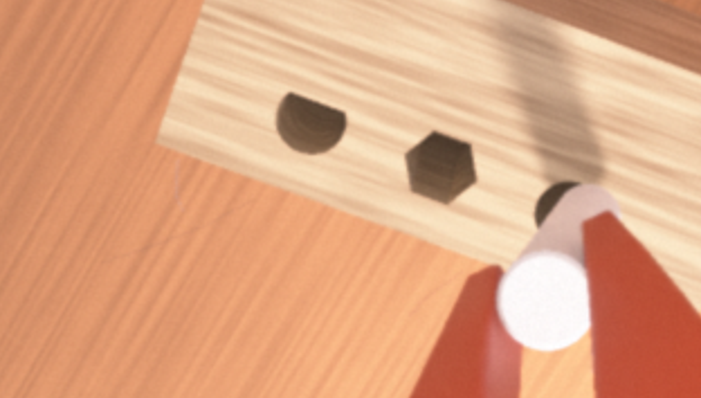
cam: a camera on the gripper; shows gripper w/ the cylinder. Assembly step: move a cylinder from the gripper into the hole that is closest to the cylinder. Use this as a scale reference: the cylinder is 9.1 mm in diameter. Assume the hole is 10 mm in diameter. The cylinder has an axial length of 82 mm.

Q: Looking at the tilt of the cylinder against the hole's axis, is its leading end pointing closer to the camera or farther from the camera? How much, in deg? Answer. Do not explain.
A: Farther, 11°

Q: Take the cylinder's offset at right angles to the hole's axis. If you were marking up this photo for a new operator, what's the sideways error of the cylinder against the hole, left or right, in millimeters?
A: Right, 2.9 mm

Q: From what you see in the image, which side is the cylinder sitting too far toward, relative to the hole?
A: The right

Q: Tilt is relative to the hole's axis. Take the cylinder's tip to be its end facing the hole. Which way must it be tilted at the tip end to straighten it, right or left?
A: left

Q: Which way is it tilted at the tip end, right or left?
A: right

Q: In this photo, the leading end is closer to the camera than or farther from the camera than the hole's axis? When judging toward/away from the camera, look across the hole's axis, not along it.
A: Closer

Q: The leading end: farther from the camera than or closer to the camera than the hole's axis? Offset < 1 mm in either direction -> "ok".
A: ok

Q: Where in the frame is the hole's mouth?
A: [568, 214]

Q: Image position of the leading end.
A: [588, 215]

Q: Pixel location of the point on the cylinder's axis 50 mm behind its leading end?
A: [567, 258]

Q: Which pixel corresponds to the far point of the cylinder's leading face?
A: [590, 244]

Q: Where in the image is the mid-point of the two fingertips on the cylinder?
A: [552, 266]

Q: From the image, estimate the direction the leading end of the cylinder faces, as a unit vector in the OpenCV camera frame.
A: [0.04, -0.02, 1.00]

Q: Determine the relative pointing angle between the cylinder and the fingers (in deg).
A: 12°

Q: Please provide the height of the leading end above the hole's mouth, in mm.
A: 3.9 mm

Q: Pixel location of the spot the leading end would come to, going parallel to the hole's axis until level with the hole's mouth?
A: [588, 208]

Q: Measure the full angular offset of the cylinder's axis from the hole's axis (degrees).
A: 11°
